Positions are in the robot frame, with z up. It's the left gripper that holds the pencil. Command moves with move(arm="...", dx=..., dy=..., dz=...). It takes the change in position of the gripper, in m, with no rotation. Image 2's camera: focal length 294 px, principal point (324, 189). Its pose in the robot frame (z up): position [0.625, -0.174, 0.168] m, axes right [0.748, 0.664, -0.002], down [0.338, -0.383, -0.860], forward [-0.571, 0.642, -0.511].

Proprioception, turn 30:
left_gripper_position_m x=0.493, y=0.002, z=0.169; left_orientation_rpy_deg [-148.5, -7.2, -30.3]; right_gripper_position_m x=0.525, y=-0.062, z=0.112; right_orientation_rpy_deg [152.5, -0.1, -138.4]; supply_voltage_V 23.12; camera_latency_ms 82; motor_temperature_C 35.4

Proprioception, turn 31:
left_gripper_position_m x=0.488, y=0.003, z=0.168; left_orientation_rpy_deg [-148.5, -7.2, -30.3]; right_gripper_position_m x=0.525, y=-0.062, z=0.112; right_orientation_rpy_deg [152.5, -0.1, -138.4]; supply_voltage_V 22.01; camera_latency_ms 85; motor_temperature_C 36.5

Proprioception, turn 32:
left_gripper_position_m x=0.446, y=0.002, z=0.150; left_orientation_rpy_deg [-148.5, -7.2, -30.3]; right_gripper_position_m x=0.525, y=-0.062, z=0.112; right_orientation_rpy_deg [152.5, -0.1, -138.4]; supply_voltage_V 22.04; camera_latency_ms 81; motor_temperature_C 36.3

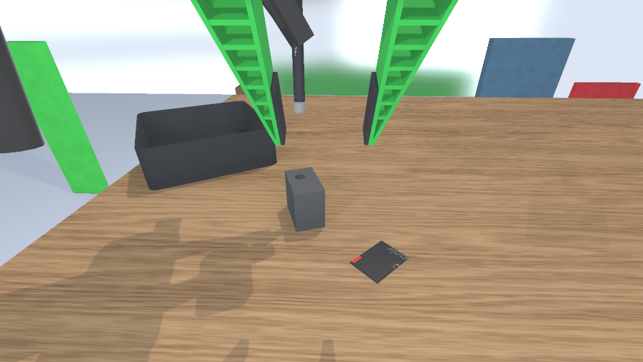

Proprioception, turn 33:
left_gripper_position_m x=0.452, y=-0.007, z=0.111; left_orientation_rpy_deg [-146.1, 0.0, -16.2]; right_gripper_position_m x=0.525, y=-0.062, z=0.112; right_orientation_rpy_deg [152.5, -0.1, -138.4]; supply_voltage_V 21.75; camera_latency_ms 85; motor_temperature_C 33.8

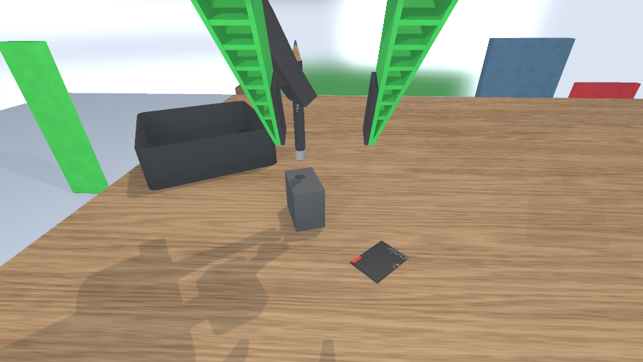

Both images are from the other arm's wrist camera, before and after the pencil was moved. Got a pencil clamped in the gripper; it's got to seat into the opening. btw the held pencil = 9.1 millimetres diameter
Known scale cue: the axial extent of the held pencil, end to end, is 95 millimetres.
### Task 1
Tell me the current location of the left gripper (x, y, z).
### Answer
x=0.452, y=-0.007, z=0.111
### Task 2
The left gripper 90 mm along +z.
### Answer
move(arm="left", dx=0.000, dy=0.000, dz=0.090)
